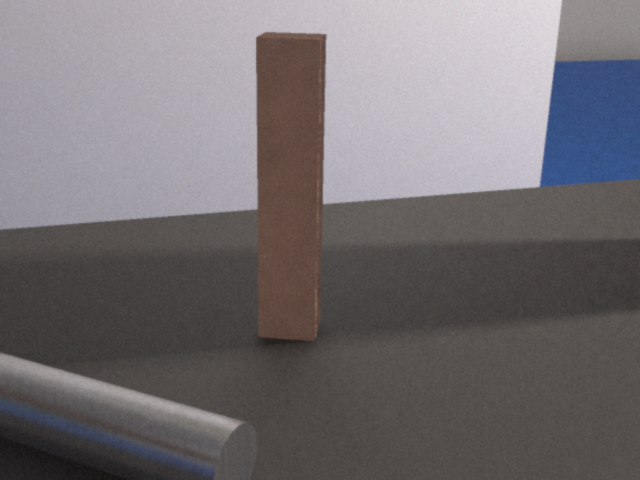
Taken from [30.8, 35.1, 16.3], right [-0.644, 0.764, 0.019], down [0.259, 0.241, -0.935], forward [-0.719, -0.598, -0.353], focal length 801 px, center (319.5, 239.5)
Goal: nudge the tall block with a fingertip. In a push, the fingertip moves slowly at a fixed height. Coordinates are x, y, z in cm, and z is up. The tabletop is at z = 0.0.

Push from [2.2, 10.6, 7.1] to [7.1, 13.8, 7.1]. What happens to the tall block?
It starts to tip over.
